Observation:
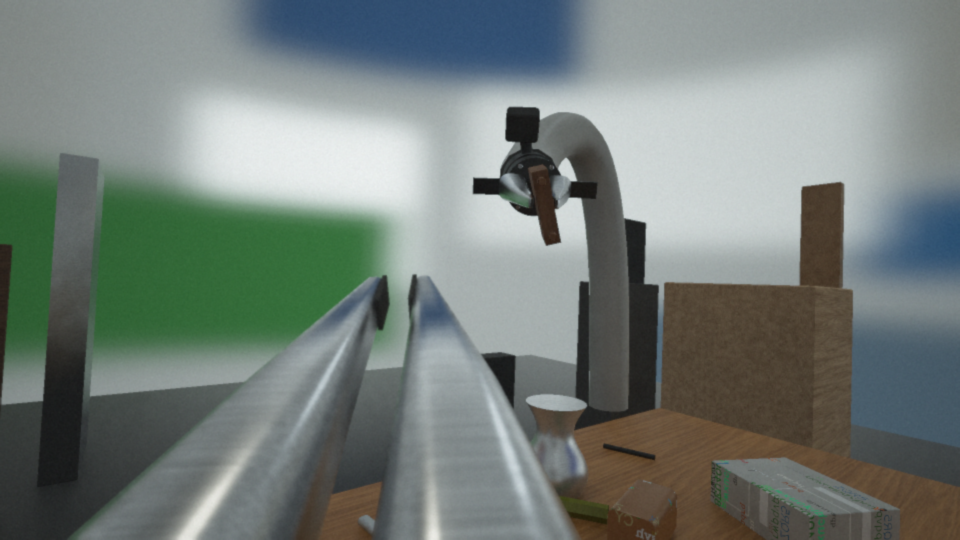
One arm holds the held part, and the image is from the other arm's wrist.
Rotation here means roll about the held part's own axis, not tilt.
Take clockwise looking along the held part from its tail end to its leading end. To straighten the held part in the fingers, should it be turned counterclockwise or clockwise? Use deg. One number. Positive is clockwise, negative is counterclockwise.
-15.4
